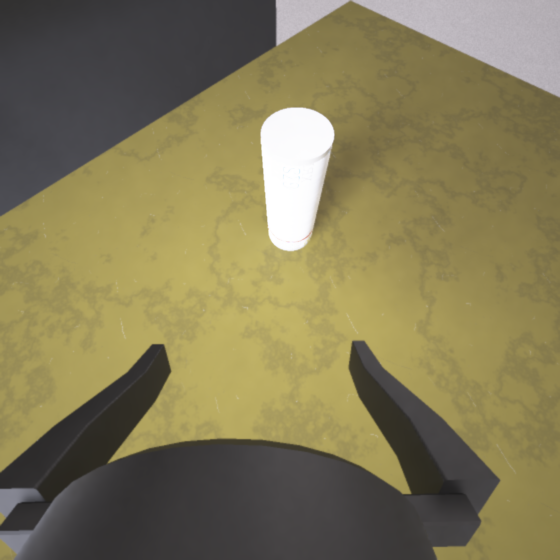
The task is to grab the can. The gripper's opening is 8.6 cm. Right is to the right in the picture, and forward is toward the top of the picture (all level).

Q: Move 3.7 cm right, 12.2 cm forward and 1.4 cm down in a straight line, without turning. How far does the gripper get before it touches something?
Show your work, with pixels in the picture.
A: Path of the gripper's tip: (259, 356) to (318, 175)
Height above the table: 14.2 cm to 12.8 cm
Nothing is in the way.
Answer: All the way
